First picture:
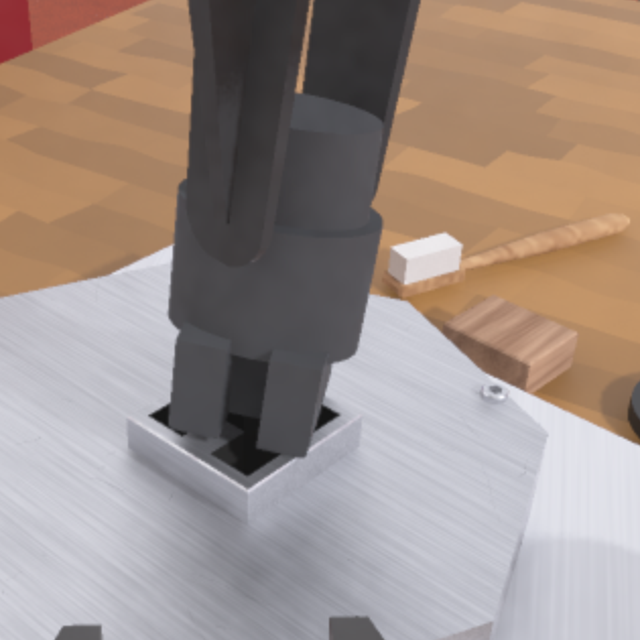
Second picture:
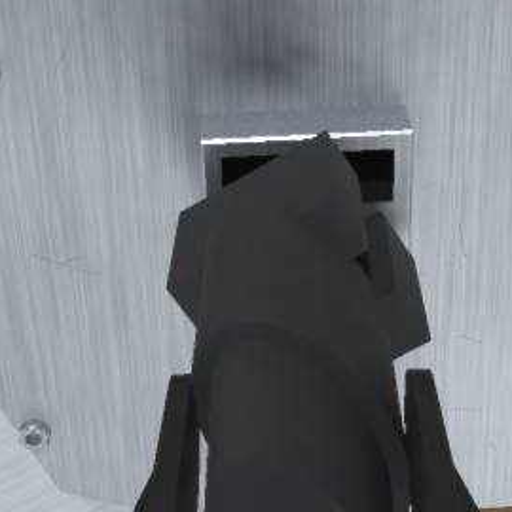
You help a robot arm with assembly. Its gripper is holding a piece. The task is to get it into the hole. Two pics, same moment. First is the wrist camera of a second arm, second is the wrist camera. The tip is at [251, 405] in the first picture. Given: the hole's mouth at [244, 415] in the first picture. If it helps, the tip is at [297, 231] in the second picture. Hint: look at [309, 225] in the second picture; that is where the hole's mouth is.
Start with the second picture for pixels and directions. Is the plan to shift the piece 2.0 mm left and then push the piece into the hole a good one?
Not yet. That move goes the wrong way. Swing the piece's back end 3° right and 5° to the far side, pivoting on its tip. Twist it 31° clockwise, as seen from its back end. Shift the piece 2.0 mm right. Then push it straight in.
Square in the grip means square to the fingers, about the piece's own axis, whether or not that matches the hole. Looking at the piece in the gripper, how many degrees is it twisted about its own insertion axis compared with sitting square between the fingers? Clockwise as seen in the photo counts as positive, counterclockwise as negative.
-31°
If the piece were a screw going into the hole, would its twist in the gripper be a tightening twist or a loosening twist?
It would be a loosening twist of 31 degrees.
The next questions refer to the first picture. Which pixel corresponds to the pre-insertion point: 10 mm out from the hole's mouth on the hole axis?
[245, 375]
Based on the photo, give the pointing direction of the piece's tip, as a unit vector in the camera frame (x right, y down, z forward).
[-0.09, 0.77, 0.64]
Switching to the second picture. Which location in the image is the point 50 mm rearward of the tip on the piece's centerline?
[303, 464]
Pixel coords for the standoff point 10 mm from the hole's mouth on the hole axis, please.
[314, 264]
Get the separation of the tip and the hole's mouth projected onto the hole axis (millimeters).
1.5 mm
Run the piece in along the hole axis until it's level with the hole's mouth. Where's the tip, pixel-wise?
[297, 225]
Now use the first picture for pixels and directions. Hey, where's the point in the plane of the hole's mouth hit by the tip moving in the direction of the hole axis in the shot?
[251, 411]
